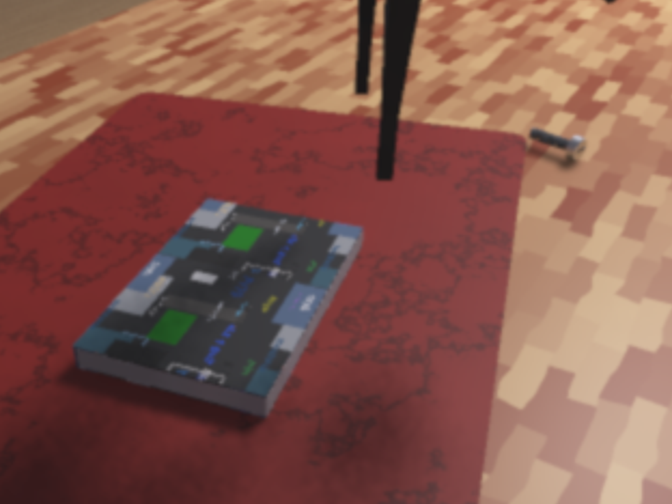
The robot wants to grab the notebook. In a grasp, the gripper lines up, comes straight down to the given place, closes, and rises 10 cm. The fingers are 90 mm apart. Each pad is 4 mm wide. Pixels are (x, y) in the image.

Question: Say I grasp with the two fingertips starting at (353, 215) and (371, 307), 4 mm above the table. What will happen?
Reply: It slips out as the fingers close.
